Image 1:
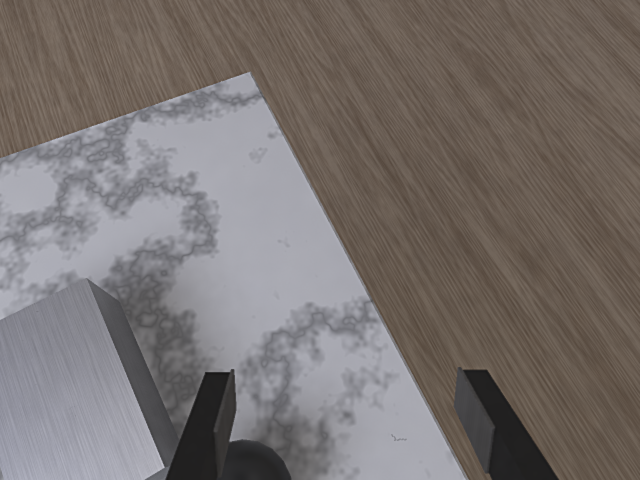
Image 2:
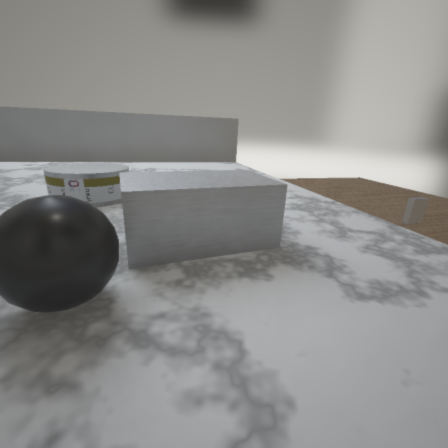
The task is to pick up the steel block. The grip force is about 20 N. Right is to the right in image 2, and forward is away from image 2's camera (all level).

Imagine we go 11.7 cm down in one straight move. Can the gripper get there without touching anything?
Yes.
